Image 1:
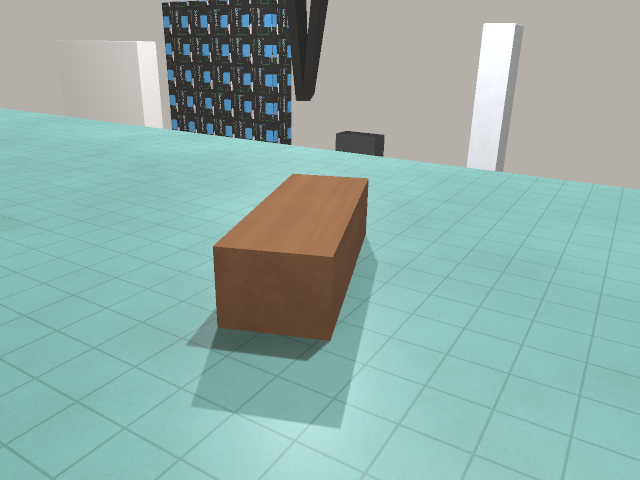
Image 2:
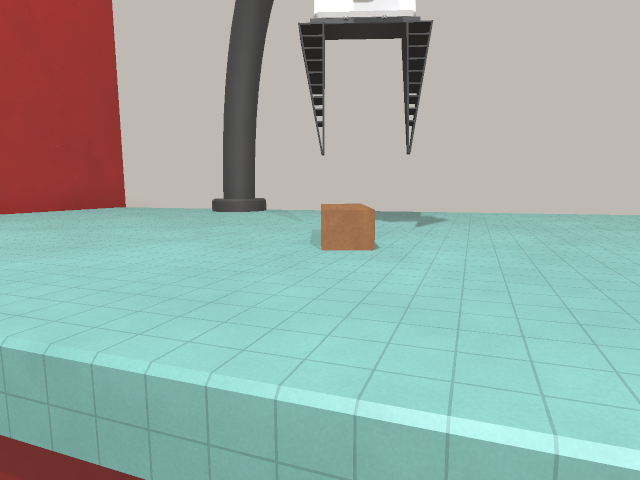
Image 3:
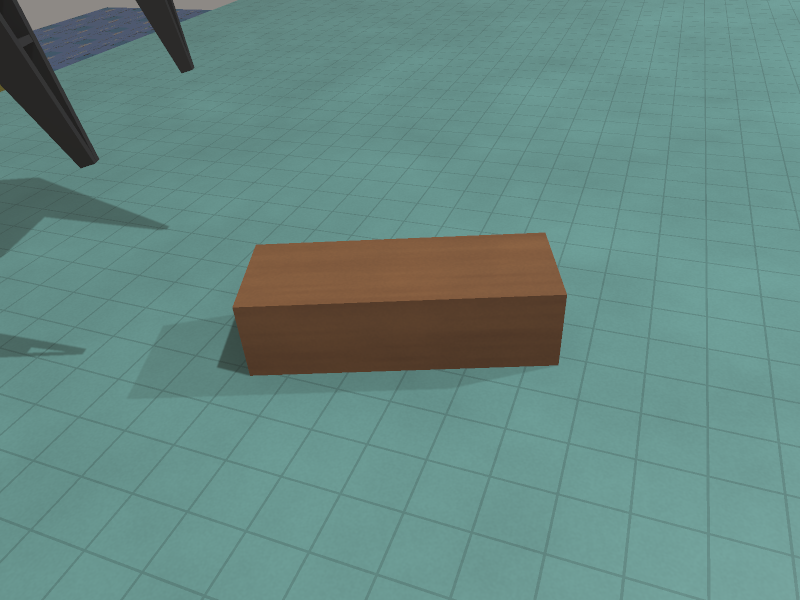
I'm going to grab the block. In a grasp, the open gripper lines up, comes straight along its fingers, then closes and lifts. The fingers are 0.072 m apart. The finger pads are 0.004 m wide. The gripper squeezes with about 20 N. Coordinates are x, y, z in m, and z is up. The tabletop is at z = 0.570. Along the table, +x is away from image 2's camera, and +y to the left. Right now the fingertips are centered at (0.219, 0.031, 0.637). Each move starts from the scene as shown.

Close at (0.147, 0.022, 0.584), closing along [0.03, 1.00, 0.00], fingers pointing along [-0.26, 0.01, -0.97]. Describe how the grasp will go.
A finger hits the block on the way in.

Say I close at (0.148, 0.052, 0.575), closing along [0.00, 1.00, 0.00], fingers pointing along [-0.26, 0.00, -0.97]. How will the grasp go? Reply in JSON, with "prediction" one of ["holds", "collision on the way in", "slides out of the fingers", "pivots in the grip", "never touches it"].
{"prediction": "holds"}

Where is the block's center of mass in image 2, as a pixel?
(343, 223)

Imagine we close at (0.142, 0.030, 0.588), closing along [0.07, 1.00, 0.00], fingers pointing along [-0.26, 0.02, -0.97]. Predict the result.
A finger hits the block on the way in.

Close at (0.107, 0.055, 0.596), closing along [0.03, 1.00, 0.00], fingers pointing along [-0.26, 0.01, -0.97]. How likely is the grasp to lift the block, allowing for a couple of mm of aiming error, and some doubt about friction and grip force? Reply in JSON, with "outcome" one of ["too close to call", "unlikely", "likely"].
{"outcome": "too close to call"}

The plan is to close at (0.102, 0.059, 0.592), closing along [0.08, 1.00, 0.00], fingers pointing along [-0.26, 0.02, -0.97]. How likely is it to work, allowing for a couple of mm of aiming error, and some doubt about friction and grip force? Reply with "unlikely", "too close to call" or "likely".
unlikely

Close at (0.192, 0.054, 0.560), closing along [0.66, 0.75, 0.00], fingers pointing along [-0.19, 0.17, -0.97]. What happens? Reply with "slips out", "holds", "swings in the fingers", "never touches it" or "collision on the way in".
collision on the way in

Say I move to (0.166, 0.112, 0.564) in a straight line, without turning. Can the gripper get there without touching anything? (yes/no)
no

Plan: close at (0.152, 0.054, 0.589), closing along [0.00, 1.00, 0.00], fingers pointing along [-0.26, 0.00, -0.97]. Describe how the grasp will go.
It's held firmly, and lifts cleanly.

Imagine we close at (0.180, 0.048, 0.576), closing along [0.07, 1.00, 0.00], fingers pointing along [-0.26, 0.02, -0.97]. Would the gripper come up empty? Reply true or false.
false

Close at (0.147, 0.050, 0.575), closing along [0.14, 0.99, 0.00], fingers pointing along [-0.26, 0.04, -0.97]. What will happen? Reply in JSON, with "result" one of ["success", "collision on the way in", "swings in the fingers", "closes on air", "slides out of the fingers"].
{"result": "success"}

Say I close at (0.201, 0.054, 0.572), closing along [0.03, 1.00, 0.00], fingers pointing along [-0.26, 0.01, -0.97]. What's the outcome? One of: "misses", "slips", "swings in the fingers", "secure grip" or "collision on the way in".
misses

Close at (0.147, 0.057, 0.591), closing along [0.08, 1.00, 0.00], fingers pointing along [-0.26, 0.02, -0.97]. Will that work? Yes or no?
Yes

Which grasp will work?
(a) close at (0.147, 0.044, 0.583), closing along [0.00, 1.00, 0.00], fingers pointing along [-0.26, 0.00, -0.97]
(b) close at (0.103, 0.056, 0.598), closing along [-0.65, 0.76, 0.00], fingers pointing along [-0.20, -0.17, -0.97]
(a)
